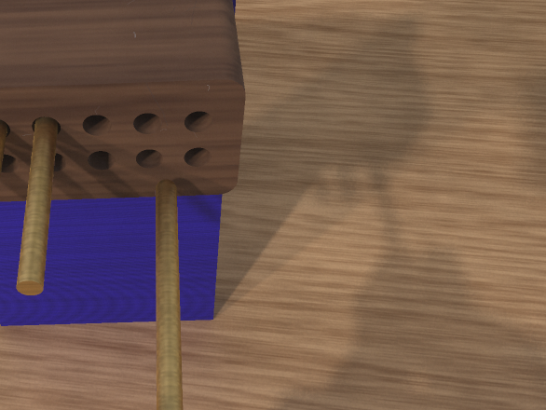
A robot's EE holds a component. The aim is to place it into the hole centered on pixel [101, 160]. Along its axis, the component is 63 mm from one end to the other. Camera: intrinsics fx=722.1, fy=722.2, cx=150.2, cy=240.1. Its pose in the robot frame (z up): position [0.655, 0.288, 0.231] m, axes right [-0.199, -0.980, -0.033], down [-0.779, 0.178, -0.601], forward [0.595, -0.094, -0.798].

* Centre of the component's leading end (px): (165, 182)
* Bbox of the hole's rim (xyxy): [87, 151, 114, 169]
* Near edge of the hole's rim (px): (100, 151)
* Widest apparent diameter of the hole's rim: 27 px
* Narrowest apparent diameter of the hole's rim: 19 px
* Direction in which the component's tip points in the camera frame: [0.00, -0.80, 0.60]

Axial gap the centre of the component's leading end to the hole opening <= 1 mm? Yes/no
No
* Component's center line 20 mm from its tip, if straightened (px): (169, 268)
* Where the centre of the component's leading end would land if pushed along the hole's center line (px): (165, 170)

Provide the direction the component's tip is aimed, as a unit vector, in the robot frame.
[0.98, -0.20, 0.01]

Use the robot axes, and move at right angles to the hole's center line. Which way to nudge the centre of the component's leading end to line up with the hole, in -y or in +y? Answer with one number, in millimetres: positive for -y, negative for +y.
-11.8

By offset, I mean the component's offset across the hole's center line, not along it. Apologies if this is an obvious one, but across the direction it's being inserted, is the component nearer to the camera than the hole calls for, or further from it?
further

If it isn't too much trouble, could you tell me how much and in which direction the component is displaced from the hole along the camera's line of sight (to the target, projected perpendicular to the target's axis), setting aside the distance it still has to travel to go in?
2.7 mm away from the camera

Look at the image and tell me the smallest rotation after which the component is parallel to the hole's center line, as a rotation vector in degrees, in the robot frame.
[0, 0, 1]
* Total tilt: 1°
